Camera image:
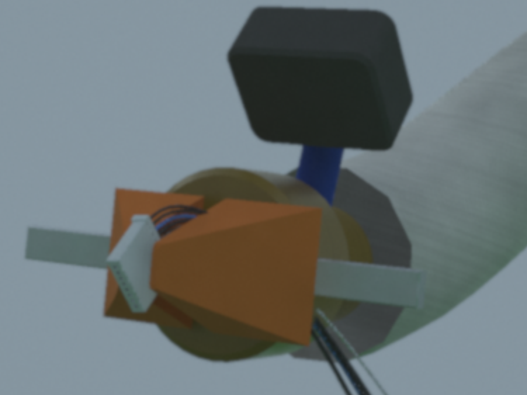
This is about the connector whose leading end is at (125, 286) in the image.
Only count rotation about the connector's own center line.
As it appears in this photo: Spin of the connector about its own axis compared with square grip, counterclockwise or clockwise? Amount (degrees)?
9 deg counterclockwise
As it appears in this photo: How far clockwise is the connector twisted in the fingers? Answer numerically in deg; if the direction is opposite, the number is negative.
-9
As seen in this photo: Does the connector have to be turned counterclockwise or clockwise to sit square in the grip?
clockwise
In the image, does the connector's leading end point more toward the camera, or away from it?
toward
